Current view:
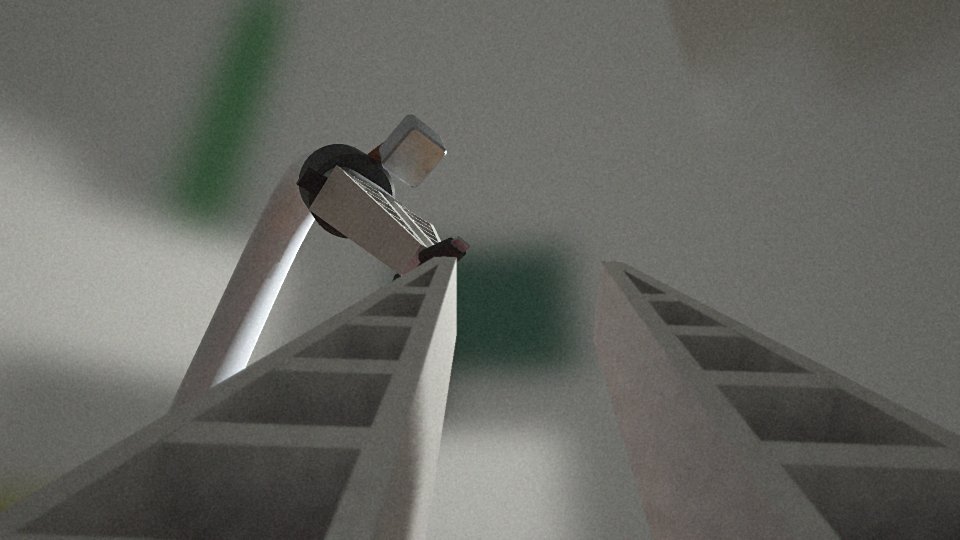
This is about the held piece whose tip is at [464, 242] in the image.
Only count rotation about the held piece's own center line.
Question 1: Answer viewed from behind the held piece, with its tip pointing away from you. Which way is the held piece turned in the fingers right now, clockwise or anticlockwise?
Anticlockwise

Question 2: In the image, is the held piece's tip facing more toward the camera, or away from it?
Toward
